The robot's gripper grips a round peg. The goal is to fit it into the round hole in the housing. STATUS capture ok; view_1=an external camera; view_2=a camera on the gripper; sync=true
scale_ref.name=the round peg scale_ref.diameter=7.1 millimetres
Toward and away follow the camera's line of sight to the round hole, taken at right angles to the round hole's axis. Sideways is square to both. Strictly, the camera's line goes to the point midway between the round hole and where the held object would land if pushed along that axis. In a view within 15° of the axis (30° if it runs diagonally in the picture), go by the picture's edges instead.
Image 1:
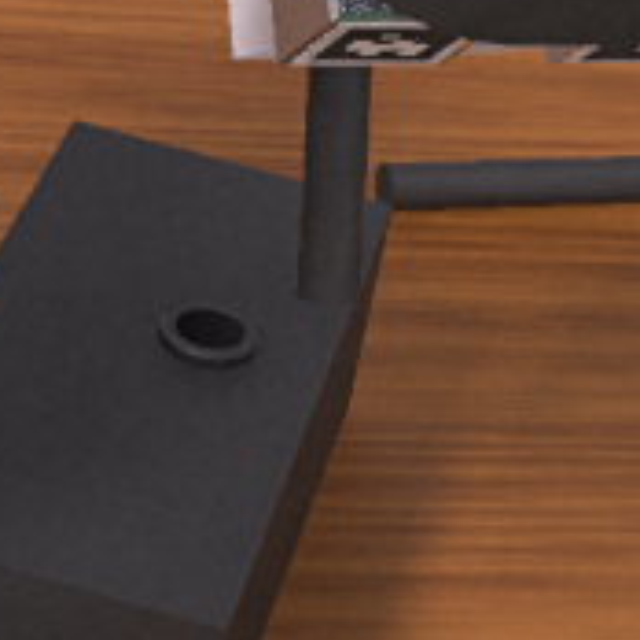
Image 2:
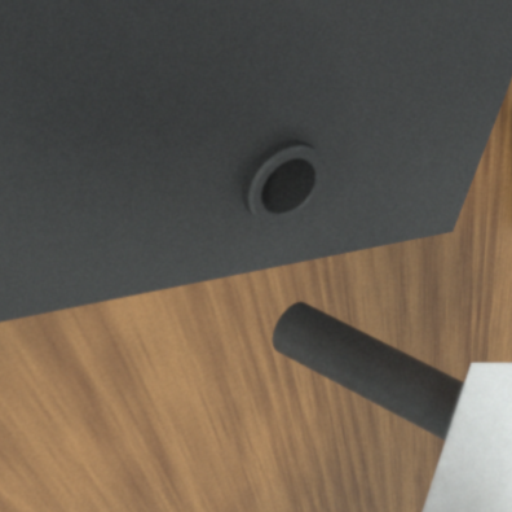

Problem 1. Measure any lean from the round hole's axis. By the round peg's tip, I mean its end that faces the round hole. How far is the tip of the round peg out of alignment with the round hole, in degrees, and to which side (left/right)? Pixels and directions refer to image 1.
8 degrees, right

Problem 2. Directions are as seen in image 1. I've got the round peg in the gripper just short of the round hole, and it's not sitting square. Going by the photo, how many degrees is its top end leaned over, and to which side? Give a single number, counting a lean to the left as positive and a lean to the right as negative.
8°

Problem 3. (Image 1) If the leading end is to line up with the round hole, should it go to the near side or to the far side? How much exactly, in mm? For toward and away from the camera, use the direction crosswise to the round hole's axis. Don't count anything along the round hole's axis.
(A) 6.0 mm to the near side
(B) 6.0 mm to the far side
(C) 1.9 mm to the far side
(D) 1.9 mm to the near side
B

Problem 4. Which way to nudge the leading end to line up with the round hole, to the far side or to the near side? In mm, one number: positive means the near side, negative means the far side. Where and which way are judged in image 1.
-6.0

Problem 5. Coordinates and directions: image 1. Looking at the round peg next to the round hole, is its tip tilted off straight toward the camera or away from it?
Its tip is tilted off toward the camera.

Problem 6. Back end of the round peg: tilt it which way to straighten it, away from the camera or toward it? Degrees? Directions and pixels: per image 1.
Toward the camera, 13°
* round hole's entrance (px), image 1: (210, 327)
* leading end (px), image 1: (328, 295)
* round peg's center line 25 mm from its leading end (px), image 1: (339, 81)
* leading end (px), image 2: (292, 327)
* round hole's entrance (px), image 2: (290, 187)
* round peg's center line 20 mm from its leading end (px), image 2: (421, 394)
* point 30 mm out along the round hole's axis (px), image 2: (443, 327)
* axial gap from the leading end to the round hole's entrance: 11.5 mm
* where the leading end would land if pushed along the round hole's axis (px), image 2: (240, 275)
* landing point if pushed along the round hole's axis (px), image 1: (310, 377)
